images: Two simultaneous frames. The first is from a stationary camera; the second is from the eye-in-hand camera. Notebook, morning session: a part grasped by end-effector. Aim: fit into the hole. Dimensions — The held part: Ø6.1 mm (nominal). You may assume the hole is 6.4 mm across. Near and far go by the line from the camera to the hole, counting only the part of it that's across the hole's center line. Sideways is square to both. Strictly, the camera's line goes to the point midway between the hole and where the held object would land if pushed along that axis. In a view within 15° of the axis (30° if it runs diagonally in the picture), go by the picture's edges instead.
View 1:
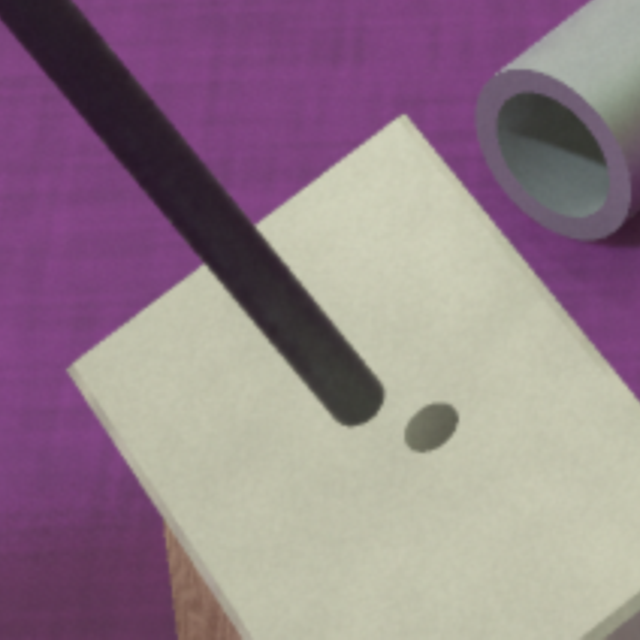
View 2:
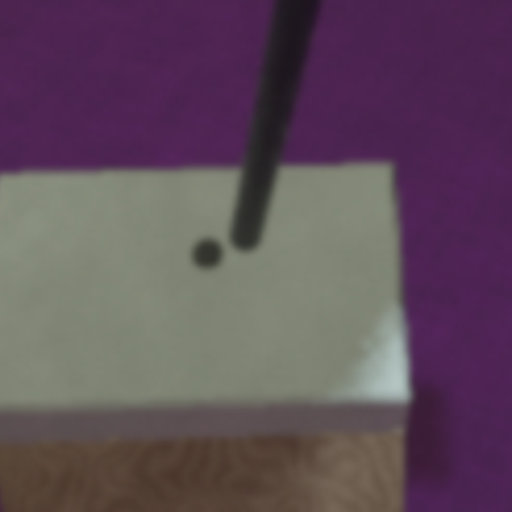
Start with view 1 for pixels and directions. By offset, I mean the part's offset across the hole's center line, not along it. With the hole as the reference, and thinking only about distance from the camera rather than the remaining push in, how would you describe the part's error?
Closer to the camera than the target

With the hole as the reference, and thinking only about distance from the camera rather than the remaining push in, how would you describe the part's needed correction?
Further from the camera
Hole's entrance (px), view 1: (431, 427)
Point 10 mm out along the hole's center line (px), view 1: (389, 373)
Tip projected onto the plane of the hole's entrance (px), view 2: (251, 272)
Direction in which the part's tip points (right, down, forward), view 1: [0.29, 0.57, 0.77]
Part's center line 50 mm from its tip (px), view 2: (274, 104)
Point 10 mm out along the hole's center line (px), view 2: (202, 233)
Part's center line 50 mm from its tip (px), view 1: (150, 148)

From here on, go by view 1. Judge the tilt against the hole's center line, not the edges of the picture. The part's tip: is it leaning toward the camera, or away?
away
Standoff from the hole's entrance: 18.0 mm
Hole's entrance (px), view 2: (207, 253)
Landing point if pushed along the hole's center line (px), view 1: (434, 498)
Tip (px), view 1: (357, 400)
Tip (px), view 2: (245, 236)
